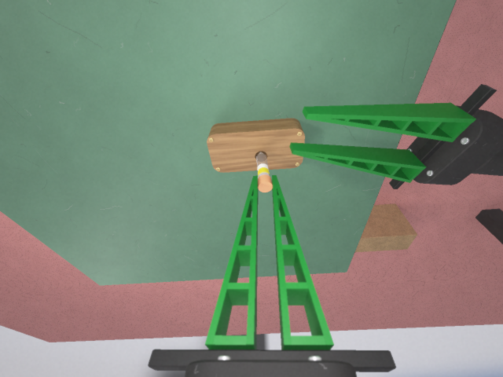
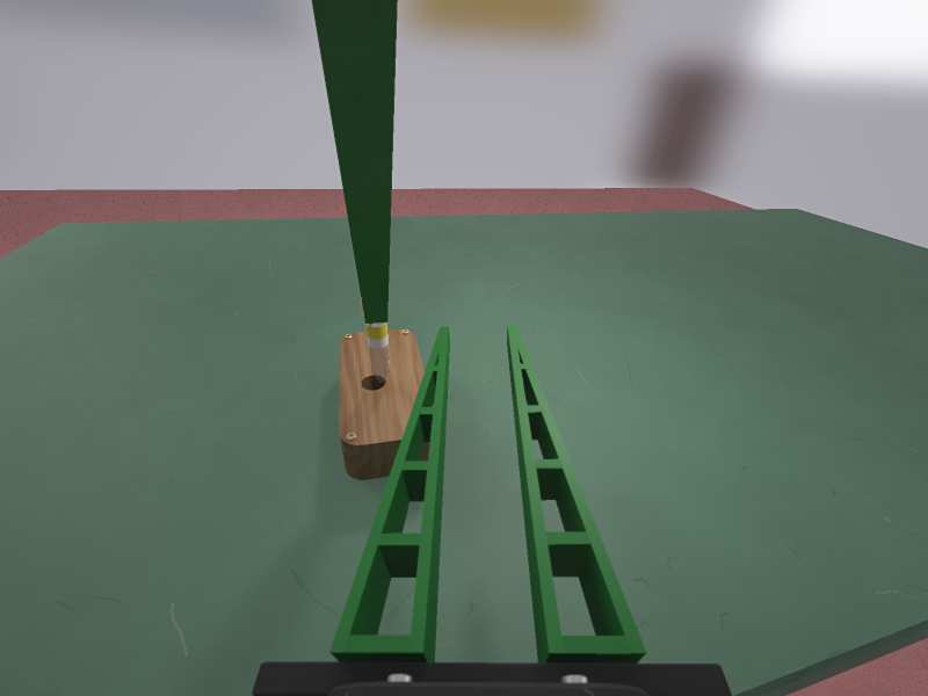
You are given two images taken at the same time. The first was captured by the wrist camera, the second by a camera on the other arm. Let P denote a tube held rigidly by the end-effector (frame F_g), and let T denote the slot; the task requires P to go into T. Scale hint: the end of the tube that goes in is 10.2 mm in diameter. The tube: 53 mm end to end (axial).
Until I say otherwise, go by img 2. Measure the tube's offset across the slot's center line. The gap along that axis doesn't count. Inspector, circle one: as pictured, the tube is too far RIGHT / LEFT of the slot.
Right
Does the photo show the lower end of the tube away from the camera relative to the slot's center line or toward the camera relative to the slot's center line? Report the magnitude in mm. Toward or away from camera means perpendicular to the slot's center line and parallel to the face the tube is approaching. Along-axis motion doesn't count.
0 mm
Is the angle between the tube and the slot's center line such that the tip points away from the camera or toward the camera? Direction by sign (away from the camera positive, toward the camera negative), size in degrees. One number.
2.8
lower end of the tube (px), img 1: (260, 153)
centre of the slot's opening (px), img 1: (261, 156)
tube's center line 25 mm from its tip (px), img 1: (262, 167)
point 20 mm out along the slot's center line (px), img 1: (261, 167)
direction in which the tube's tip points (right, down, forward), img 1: [-0.06, -0.67, 0.74]
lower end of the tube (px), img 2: (381, 381)
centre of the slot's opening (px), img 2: (373, 382)
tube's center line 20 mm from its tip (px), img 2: (379, 352)
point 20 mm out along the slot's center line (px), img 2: (370, 352)
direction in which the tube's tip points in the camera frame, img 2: [-0.05, 0.80, 0.60]
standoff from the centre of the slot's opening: 0 mm
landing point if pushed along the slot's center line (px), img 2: (381, 381)
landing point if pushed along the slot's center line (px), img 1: (260, 152)
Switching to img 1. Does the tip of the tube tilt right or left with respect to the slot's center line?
left
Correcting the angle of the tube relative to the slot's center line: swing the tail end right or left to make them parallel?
left
